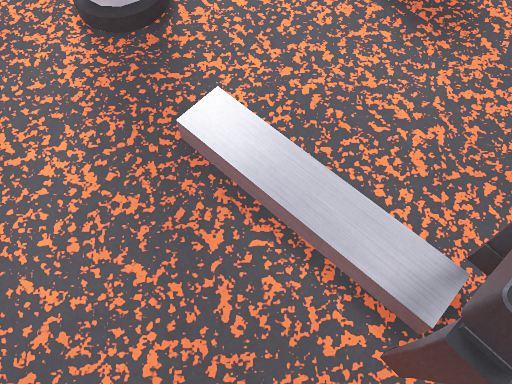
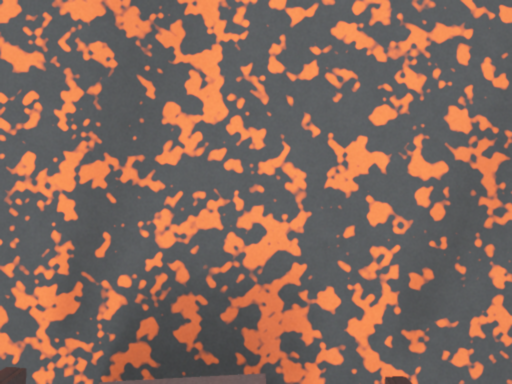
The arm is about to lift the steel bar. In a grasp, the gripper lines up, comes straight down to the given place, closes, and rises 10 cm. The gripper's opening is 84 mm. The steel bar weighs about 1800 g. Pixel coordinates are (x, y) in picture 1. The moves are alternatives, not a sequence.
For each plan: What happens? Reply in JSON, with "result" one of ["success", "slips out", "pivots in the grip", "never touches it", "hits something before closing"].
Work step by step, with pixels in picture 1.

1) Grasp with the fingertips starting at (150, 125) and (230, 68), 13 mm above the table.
Way in: clear.
Between the pads: nothing. They close 6 mm to the side of it.
Answer: {"result": "never touches it"}

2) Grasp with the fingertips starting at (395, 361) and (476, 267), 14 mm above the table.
Way in: clear.
The fingers overlap it by 9 mm from their tips.
Width at the pads: 44 mm
Once gripped, the pads press on it head-on.
Weight: about 1800 g
Center of mass: (308, 197), 109 mm horizontally from the middle of where it's gripped
That's more twist than the pads can resist.
Answer: {"result": "pivots in the grip"}
